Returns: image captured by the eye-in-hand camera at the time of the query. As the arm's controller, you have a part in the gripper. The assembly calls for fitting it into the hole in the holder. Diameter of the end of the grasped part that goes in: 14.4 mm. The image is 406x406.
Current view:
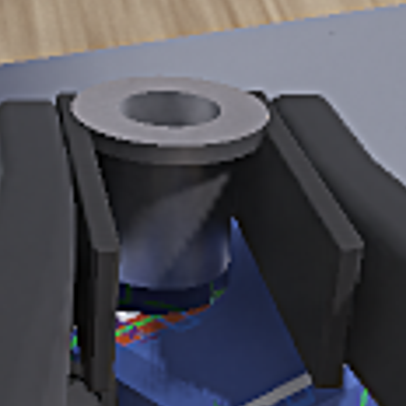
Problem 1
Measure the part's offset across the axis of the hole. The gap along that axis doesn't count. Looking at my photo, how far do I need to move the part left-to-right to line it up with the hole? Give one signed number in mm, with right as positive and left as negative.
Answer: -1.5 mm
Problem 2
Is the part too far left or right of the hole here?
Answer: right
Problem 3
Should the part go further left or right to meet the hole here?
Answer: left
